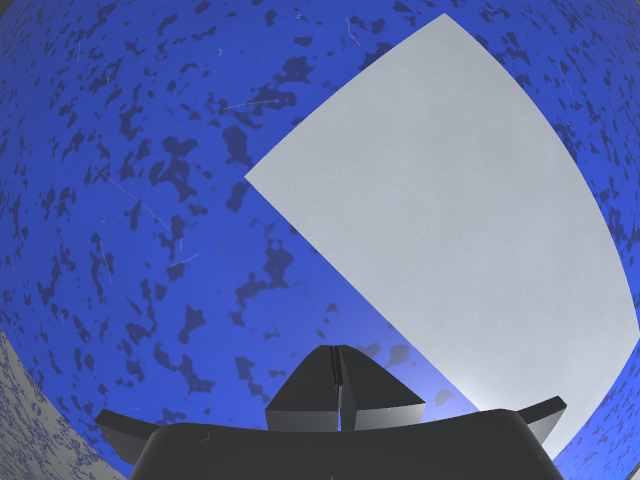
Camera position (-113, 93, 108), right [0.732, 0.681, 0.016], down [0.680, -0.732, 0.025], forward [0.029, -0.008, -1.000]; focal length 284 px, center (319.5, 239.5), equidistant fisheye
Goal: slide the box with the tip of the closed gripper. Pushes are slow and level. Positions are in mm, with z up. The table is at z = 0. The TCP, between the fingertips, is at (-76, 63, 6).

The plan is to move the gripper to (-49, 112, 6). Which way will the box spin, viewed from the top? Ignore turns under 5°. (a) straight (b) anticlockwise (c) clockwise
a
